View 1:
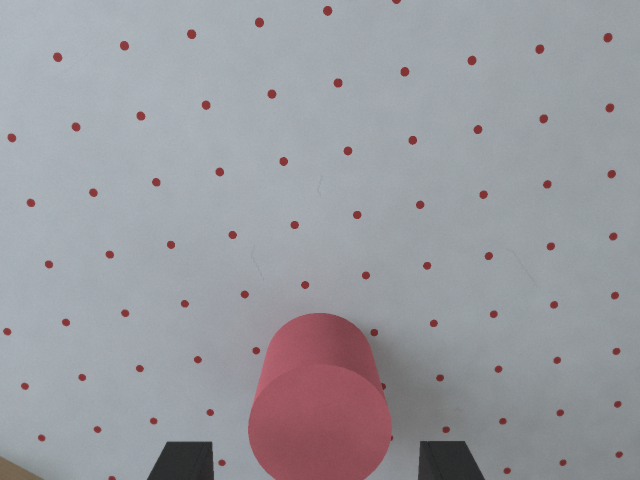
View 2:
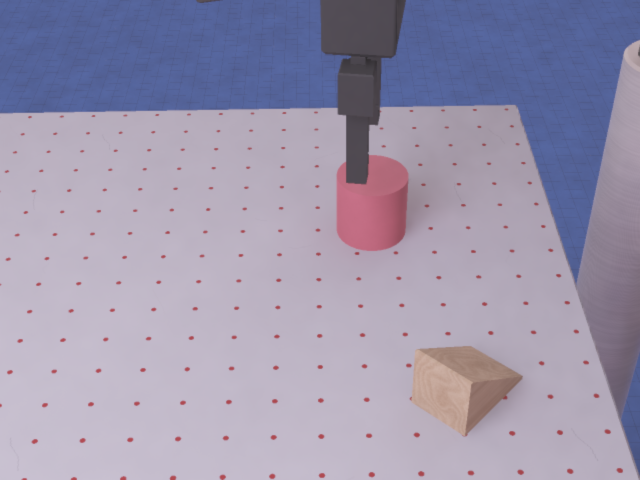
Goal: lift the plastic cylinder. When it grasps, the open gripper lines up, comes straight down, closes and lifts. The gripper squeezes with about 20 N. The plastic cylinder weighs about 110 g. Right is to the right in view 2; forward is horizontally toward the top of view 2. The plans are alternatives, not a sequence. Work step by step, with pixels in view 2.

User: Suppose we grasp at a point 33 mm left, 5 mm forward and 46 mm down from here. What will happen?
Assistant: Open fingertips: (313, 219) and (326, 170)
Their height above the table: 32 mm
Way in: clear.
Between the pads: nothing. They close 6 mm to the side of it.
Answer: The fingers miss it, and close on air.

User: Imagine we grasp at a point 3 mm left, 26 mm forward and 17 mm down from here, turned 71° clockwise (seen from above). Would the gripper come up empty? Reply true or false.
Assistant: Open fingertips: (317, 153) and (399, 144)
Their height above the table: 60 mm
Way in: clear.
Between the pads: nothing. They close 7 mm short of it.
Answer: true

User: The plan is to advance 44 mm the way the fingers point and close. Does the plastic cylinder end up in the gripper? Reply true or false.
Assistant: Open fingertips: (357, 220) and (367, 171)
Their height above the table: 34 mm
Way in: clear.
The fingers overlap it by 19 mm from their tips.
Width at the pads: 54 mm
Once gripped, the pads press on it head-on.
Weight: about 110 g
Center of mass: (371, 202), 7 mm horizontally from the middle of where it's gripped
The pads can hold that.
Answer: true

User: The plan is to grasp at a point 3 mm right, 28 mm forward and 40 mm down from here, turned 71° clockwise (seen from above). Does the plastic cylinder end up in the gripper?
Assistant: Open fingertips: (324, 174) and (404, 165)
Their height above the table: 38 mm
Way in: clear.
The fingers overlap it by 15 mm from their tips.
They meet a corner or a slope.
That's too steep for friction to hold.
Answer: No.

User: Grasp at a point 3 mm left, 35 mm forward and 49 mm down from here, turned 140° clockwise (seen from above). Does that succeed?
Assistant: Open fingertips: (335, 156) and (379, 195)
Their height above the table: 29 mm
Way in: a finger hits the plastic cylinder at (389, 169).
Answer: No.

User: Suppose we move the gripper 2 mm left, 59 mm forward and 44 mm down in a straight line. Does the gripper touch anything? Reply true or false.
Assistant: Path of the gripper's tip: (363, 148) to (357, 153)
Height above the table: 78 mm to 34 mm
After 42 mm, a finger hits the plastic cylinder at (363, 177).
Answer: true
